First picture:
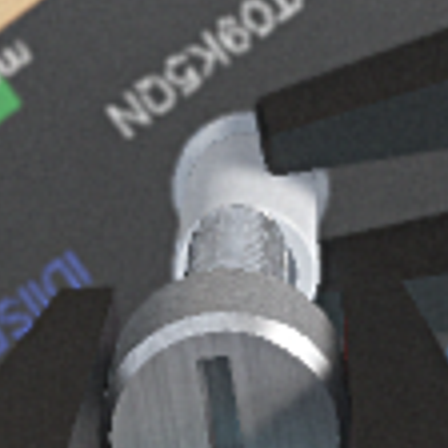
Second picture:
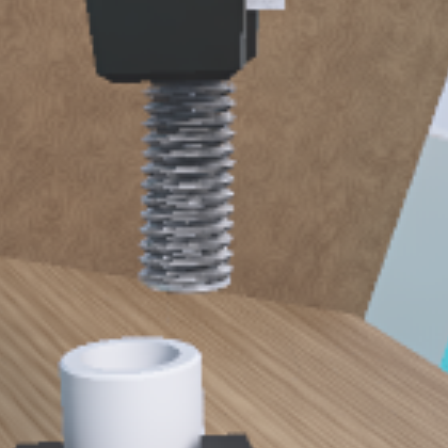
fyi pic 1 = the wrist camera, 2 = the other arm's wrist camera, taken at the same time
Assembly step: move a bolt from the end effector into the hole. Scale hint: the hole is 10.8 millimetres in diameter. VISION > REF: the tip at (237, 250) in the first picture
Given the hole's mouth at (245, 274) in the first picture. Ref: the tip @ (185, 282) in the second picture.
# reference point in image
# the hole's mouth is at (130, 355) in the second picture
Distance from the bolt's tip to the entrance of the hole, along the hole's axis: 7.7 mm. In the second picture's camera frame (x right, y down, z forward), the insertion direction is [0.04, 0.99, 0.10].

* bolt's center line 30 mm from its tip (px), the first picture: (228, 385)
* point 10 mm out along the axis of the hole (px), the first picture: (242, 319)
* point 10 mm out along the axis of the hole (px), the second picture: (125, 262)
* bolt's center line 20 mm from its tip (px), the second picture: (189, 94)
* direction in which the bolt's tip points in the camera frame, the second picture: [-0.02, 0.99, 0.12]
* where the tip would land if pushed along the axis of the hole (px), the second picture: (188, 353)
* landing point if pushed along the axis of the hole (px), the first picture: (240, 218)
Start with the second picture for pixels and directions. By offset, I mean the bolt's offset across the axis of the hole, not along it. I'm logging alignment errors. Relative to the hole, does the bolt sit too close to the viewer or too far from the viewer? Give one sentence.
It sits too close to the viewer.
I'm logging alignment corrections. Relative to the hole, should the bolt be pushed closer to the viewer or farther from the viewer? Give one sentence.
It should be pushed farther from the viewer.
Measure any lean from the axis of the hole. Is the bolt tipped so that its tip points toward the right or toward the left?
Its tip points toward the left.
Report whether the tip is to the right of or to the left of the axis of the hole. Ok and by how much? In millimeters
right, 6 mm
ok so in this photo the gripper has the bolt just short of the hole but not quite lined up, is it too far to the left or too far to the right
too far to the right
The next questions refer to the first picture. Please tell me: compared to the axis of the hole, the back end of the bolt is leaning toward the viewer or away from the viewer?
toward
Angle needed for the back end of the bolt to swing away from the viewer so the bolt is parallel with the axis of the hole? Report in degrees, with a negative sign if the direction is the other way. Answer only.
4
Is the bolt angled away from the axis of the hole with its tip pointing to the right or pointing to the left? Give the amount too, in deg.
0 degrees
